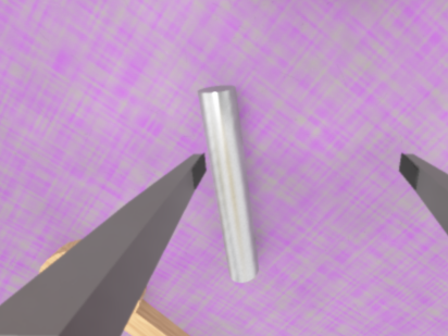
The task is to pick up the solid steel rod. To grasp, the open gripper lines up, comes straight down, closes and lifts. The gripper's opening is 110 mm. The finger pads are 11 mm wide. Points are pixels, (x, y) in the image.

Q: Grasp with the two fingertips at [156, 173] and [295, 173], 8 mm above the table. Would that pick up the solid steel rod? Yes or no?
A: Yes
